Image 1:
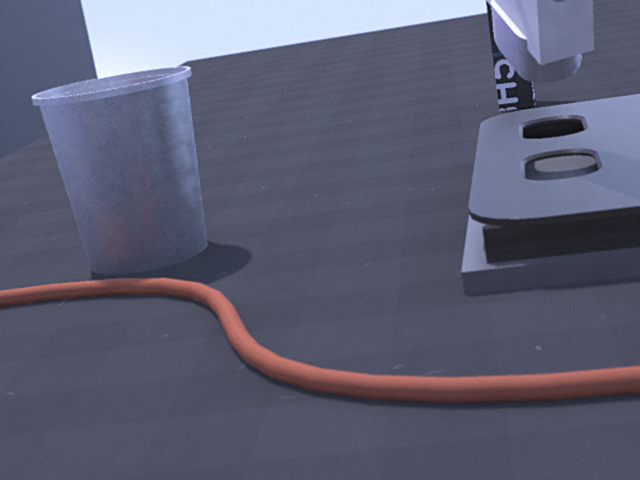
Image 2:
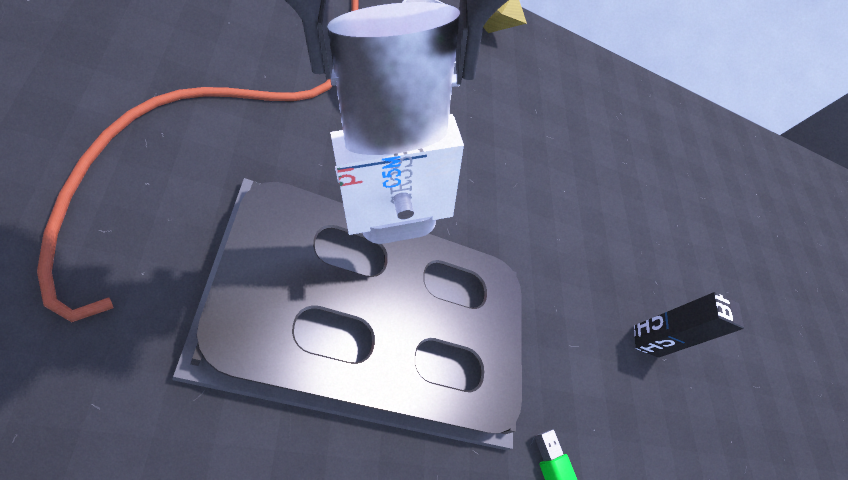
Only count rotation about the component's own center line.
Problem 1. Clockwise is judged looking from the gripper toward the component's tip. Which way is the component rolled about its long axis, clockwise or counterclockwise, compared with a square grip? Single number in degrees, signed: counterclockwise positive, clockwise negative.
14
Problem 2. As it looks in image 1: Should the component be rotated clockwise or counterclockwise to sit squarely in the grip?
Clockwise
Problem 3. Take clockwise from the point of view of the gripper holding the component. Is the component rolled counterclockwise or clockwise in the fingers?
Counterclockwise
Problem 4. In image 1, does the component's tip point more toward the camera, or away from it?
Away
